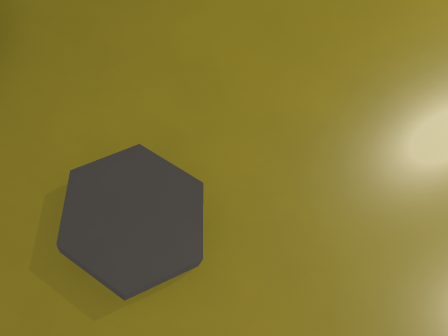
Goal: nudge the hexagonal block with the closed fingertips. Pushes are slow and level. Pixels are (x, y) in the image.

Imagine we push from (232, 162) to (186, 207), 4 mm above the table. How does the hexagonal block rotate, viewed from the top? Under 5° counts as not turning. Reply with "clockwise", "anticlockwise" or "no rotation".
clockwise
